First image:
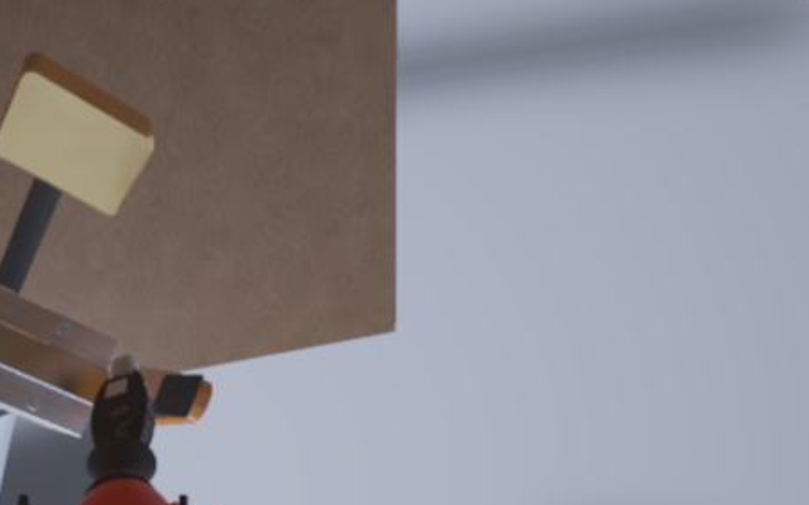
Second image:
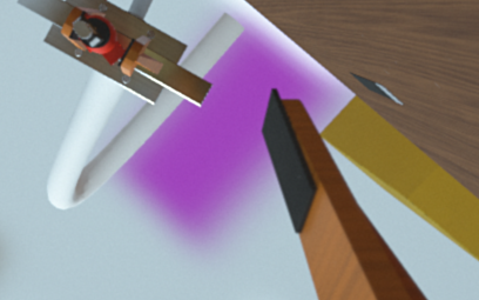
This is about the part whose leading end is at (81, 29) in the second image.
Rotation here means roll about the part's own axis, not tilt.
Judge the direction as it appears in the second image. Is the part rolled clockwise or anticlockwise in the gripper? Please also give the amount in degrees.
clockwise, 21°
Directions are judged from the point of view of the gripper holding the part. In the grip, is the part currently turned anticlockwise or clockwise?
anticlockwise
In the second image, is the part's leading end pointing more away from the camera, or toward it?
toward
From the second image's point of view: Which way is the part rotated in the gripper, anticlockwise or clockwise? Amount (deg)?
clockwise, 21°
